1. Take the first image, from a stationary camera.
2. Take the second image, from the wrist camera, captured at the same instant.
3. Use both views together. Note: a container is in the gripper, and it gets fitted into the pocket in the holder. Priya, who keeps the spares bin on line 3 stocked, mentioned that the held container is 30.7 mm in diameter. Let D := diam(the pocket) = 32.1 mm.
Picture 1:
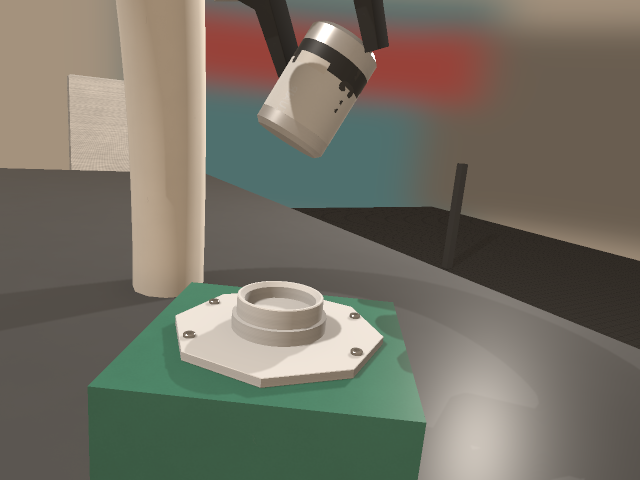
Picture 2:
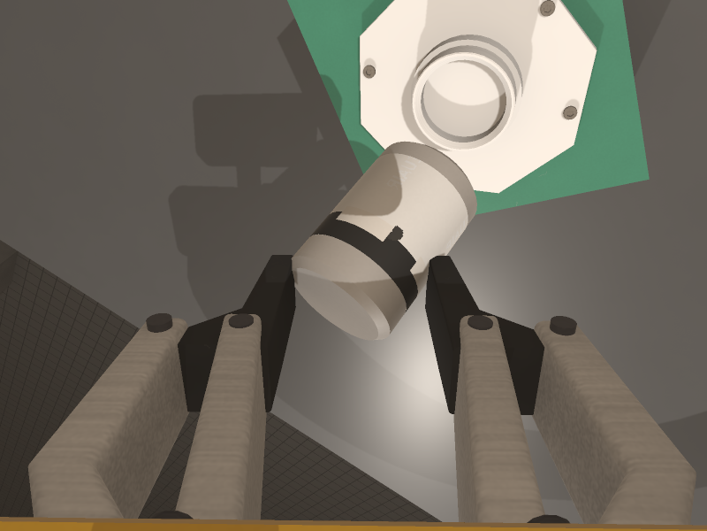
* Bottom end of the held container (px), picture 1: (286, 140)
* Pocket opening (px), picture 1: (281, 294)
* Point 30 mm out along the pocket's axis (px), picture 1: (285, 229)
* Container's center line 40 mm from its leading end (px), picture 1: (339, 55)
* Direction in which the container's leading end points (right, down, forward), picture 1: [-0.53, 0.85, 0.06]
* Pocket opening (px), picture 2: (461, 105)
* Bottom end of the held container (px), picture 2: (431, 181)
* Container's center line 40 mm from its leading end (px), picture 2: (347, 287)
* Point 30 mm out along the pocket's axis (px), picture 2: (450, 138)
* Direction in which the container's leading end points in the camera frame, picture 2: [0.58, -0.72, 0.38]
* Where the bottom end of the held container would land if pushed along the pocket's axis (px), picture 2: (463, 92)
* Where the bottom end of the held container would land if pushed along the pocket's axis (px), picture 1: (275, 297)
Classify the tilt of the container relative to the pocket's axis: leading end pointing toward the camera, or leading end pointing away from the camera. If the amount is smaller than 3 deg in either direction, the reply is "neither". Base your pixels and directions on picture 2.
Toward
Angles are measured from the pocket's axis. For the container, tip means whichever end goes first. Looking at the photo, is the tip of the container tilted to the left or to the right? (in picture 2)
To the right.
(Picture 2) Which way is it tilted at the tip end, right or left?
right
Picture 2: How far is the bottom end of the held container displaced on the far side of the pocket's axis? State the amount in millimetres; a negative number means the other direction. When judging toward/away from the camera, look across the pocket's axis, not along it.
-4.5
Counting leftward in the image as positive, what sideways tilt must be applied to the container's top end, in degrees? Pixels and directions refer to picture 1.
27.5°
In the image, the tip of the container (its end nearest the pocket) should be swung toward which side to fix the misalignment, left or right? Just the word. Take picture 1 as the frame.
right
